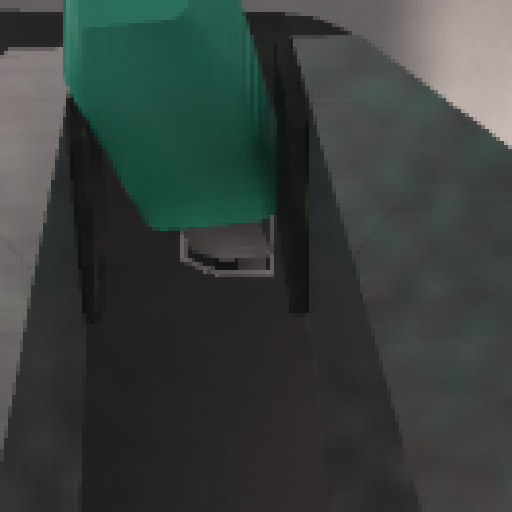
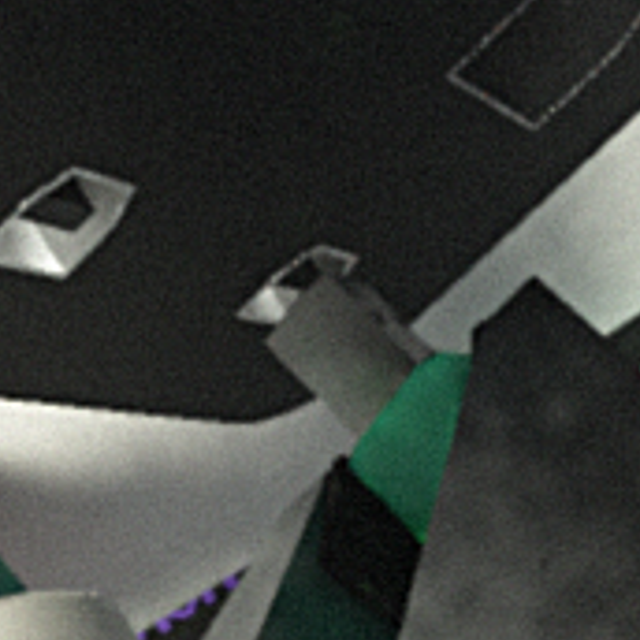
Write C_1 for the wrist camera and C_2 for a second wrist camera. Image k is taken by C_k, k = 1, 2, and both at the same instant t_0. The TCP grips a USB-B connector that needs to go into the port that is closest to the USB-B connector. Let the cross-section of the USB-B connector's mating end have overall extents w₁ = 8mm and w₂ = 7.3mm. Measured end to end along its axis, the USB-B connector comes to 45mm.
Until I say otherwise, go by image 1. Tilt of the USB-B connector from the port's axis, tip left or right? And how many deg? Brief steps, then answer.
Tip at (229, 219)
30 mm back along its center line: (171, 79)
If it were straight, that would be at (232, 77)
The difference has a component of 61.3 px left
At about 13.6 px/mm, that's 61.3 / 13.6 = 4.5 mm
Its rear end leans asin(4.5 / 30) = 9° that way, so its tip points right
Answer: 9° right
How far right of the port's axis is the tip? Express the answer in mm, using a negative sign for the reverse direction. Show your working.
Tip at (229, 219), port at (227, 227)
Gap along the axis ≈ 2.3 mm
Pushed straight in, it lands at (229, 227)
Its miss has a component of 1.8 px right
Scale that way ≈ 10.78 px/mm
Offset = 1.8 / 10.78 = 0.2 mm
Answer: +0.2
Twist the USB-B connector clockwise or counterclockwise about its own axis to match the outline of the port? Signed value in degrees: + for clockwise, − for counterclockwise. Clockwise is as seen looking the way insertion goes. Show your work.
Across its tip, its midline runs from (189, 222) to (268, 215)
Matched to the port, that would run from (189, 220) to (269, 217)
So it's rolled about 3° counterclockwise
Answer: +3
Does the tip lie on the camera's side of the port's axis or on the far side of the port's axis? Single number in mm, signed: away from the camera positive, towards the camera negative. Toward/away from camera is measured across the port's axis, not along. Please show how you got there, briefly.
Image 1: tip at (229, 219), port at (227, 227)
Image 2: tip at (315, 309), port at (301, 286)
Let g be the gap along the axis, d the offset away from image 1's camera, and s the offset to the right in image 1
s ≈ 0.2 mm
In image 1 it looks 0.8 mm out along the axis: 0.34 g + 0.94 d = 0.8
In image 2 it looks 2.1 mm out along the axis: 0.91 g + 0.39 d + 0.12 s = 2.1
Solving: g = 2.3 mm, d = 0.0 mm
Answer: 0.0
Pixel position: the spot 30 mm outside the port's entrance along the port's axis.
(230, 90)
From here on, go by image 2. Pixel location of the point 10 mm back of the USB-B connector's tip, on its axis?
(397, 390)
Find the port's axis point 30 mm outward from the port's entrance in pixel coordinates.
(518, 582)
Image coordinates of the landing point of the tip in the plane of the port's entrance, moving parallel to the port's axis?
(300, 288)
